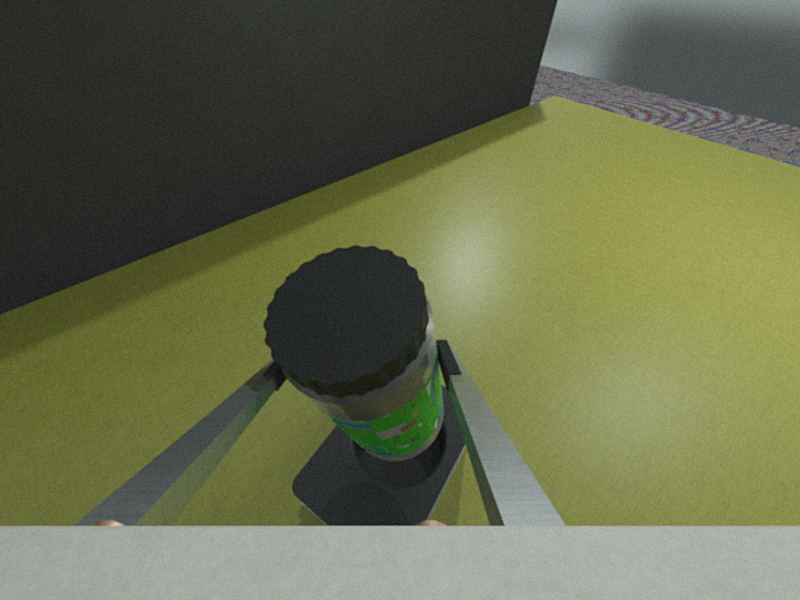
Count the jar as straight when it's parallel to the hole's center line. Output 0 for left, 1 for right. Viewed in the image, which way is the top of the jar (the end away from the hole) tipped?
0

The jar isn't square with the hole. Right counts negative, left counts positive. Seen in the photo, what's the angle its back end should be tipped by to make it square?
-8°

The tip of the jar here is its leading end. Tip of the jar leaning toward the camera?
No

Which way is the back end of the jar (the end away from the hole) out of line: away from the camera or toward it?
Toward it
